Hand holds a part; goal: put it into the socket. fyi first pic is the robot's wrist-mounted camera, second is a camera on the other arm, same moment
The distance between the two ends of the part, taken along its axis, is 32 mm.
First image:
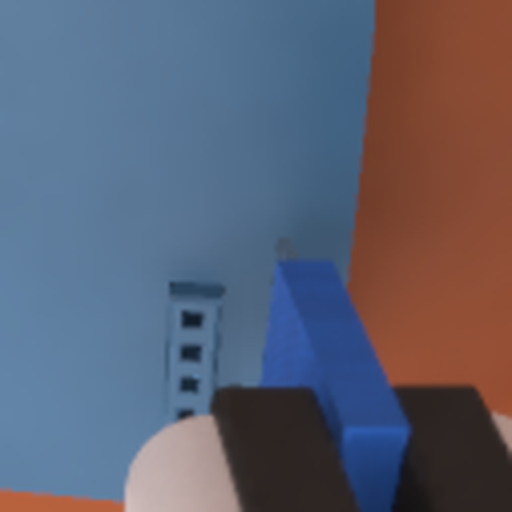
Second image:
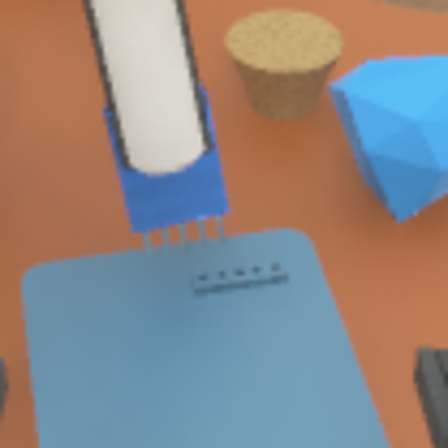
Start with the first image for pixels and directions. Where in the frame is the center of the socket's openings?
(188, 386)
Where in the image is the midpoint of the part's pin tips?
(273, 319)
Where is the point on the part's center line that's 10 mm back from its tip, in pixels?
(296, 380)
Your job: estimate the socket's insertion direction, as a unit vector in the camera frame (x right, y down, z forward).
[0.22, -0.49, 0.84]
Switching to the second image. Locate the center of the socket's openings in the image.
(239, 271)
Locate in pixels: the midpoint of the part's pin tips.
(187, 249)
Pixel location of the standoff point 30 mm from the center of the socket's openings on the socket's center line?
(239, 144)
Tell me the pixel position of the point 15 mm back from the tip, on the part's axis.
(172, 181)
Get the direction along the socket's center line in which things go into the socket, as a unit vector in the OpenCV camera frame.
[0.03, 0.72, 0.70]
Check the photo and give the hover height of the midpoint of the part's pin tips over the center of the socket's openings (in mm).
1.2 mm
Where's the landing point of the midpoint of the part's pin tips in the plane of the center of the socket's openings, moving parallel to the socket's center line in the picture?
(187, 254)
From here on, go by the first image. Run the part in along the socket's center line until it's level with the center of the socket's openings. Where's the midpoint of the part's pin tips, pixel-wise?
(274, 311)
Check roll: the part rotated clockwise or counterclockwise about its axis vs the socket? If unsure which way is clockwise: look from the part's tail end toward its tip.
clockwise
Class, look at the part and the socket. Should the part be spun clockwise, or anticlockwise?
anticlockwise
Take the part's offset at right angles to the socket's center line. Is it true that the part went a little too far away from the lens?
No
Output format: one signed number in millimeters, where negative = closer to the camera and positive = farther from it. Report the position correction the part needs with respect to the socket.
8.8
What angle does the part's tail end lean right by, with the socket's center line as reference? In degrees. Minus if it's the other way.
12
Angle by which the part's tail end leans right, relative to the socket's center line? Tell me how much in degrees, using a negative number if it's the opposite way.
12
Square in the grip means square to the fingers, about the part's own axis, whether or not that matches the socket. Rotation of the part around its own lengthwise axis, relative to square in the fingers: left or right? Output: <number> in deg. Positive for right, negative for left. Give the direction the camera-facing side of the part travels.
0
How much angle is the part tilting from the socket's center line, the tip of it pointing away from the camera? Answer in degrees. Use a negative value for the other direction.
7
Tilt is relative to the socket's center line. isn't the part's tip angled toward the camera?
no
